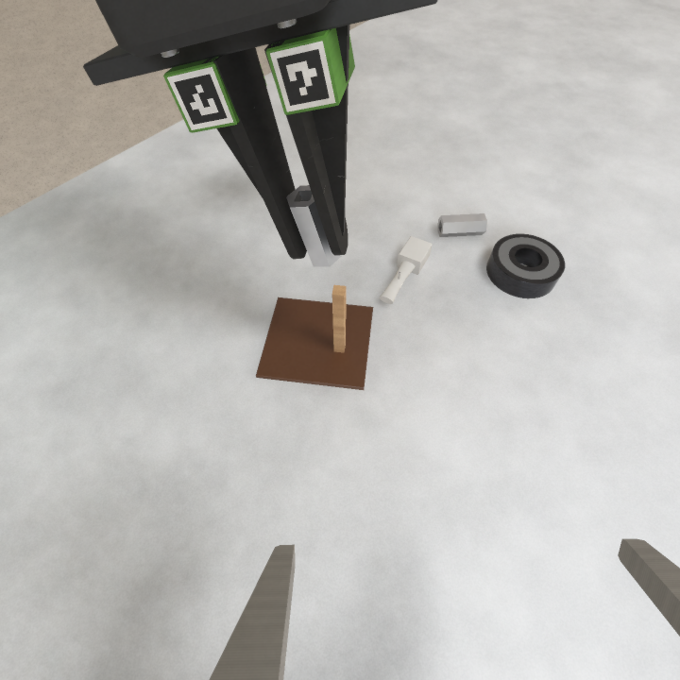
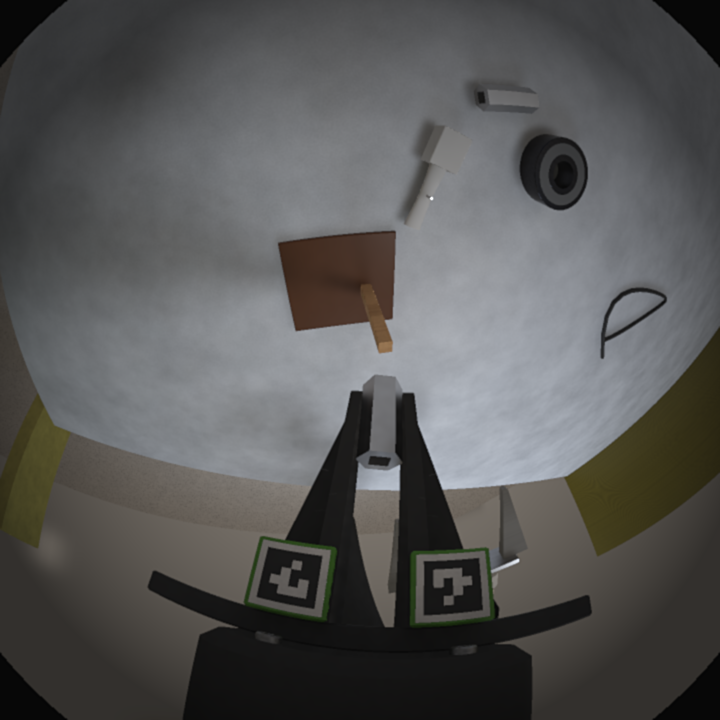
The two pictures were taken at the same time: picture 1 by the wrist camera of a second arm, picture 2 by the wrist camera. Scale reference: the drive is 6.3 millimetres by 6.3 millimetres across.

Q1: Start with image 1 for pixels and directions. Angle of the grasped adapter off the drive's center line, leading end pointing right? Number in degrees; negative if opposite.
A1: 13
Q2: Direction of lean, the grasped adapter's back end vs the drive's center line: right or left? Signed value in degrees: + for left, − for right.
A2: 13
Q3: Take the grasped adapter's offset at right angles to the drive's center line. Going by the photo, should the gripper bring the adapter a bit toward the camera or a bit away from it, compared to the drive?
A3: A bit toward the camera, 1.0 mm.
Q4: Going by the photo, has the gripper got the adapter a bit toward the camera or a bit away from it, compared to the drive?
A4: A bit away from the camera, 1.0 mm.
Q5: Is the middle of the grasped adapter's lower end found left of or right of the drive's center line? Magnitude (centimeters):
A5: left, 0.60 cm
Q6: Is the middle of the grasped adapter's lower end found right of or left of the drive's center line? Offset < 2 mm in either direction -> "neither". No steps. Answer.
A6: left
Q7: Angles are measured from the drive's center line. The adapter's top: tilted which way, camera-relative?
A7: Away from the camera.
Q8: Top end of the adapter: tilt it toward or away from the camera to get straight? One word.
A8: toward
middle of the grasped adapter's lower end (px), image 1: (325, 256)
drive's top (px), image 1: (339, 290)
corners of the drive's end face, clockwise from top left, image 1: (333, 284), (346, 286), (344, 295), (331, 294)
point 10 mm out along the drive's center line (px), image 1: (339, 276)
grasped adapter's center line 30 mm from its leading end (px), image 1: (305, 200)
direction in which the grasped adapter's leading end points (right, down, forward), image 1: [0.24, 0.58, 0.78]
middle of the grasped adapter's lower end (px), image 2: (382, 386)
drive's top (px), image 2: (385, 347)
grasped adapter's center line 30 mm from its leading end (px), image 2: (379, 455)
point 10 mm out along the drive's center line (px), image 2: (390, 363)
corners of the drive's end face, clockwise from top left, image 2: (378, 342), (392, 341), (392, 351), (378, 353)
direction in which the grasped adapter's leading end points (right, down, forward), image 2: [0.08, -0.69, 0.72]
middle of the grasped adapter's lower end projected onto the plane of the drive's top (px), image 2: (372, 349)
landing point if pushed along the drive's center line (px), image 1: (327, 289)
